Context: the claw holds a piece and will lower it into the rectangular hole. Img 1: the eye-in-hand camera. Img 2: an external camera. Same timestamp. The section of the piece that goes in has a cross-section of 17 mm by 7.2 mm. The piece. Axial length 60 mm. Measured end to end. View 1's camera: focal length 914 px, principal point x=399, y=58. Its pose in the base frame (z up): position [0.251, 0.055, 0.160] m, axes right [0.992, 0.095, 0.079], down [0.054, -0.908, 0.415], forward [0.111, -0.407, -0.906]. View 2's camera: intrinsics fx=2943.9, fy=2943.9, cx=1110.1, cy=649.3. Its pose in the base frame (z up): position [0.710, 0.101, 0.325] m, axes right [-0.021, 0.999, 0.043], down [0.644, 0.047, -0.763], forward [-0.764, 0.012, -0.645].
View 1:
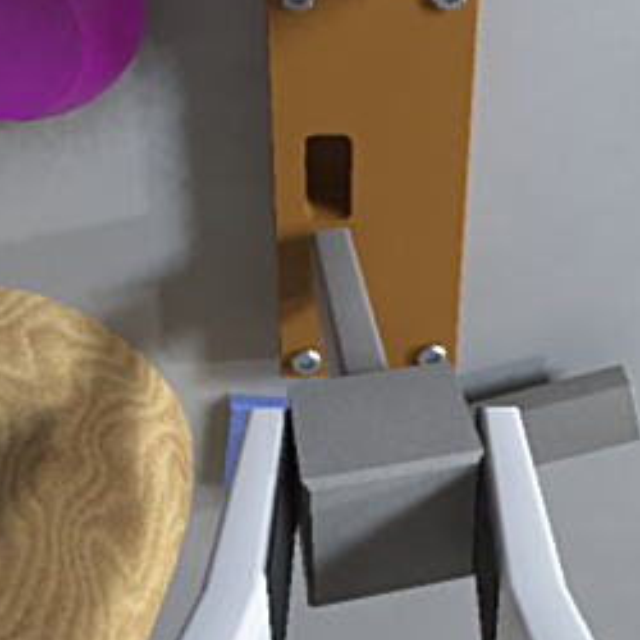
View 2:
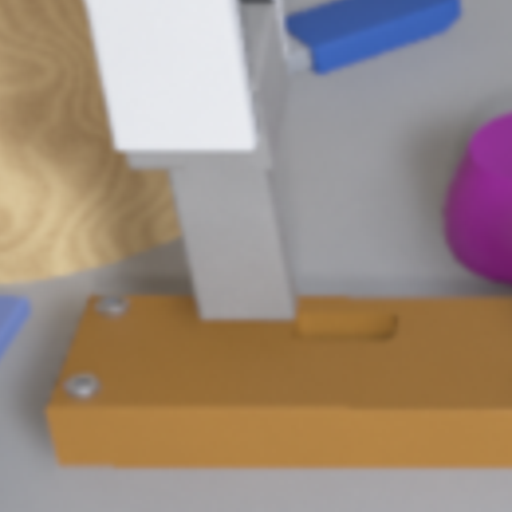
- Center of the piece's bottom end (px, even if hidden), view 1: x=330, y=264
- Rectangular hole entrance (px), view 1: x=328, y=178
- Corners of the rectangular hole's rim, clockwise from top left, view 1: x=303, y=135, x=352, y=134, x=352, y=219, x=305, y=221
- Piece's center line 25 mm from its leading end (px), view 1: x=352, y=355
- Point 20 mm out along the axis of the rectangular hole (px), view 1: x=329, y=242
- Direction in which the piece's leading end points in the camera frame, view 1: [-0.21, -0.40, 0.89]
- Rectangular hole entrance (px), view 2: x=345, y=326
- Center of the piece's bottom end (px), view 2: x=249, y=308
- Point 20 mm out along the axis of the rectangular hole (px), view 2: x=331, y=234
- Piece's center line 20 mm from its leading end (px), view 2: x=232, y=224
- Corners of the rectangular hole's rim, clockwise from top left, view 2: x=297, y=312, x=400, y=313, x=393, y=340, x=290, y=339
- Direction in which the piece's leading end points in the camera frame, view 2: [-0.06, 0.67, 0.74]
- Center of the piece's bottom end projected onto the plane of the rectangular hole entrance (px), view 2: x=252, y=326
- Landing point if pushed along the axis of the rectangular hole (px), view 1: x=330, y=252
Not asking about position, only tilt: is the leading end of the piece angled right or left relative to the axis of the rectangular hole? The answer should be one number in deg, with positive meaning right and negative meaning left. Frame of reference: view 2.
1.3
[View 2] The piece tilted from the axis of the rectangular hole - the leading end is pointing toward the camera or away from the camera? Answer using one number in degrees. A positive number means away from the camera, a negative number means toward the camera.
7.5
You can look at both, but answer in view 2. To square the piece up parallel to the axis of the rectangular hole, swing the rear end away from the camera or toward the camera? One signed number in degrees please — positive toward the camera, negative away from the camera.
-7.5
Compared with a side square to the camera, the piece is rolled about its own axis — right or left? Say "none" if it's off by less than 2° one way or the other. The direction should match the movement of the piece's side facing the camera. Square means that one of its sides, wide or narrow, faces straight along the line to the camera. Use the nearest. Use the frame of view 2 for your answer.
Left
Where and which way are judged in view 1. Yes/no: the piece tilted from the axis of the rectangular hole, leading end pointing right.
No
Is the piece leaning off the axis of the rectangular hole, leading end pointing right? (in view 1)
No
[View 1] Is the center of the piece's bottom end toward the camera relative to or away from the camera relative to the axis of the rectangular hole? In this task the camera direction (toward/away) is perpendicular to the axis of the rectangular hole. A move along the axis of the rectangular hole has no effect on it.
Away
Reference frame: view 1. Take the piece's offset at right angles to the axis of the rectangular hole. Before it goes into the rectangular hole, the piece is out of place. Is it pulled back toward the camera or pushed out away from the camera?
Pushed out
